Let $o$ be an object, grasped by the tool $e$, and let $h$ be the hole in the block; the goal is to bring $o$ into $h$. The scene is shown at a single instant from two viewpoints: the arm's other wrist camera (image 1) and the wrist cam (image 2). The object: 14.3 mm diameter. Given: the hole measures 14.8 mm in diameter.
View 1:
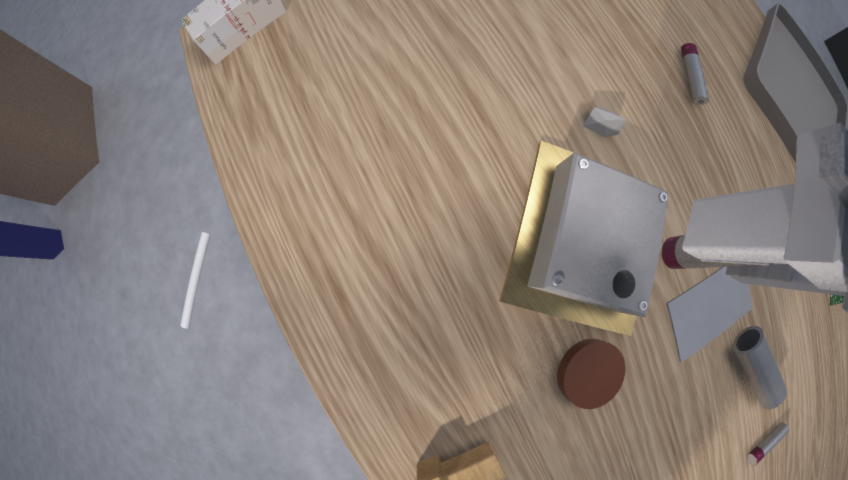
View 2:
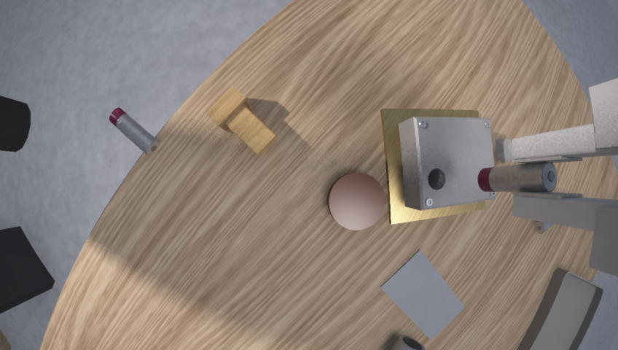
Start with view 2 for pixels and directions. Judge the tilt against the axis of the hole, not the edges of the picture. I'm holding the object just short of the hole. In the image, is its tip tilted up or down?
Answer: Down
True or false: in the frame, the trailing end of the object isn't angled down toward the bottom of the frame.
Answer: True
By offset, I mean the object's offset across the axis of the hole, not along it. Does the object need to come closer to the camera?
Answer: Yes.
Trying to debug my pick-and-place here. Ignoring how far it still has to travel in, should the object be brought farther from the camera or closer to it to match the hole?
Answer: Closer
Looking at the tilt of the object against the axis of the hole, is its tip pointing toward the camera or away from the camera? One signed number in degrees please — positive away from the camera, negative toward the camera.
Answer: 0
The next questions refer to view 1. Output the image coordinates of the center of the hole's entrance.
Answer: [624, 284]
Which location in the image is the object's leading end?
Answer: [673, 253]
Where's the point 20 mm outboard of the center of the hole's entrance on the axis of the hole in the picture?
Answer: [645, 285]
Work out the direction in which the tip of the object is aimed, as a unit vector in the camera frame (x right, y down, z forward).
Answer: [0.01, 0.08, 1.00]
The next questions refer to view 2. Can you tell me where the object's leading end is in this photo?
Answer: [485, 179]
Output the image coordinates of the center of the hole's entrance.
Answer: [436, 179]
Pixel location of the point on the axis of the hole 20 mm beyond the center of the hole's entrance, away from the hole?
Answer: [453, 179]
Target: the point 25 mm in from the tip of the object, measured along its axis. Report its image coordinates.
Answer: [514, 178]
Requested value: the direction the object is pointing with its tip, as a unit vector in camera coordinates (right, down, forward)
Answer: [-0.08, 0.04, 1.00]
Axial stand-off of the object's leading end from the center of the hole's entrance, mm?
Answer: 34.6 mm
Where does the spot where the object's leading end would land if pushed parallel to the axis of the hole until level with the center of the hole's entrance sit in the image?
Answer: [454, 179]
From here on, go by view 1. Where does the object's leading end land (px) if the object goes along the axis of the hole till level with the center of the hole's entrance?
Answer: [632, 256]
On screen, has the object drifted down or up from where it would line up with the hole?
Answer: Up
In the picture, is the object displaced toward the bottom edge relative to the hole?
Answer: No
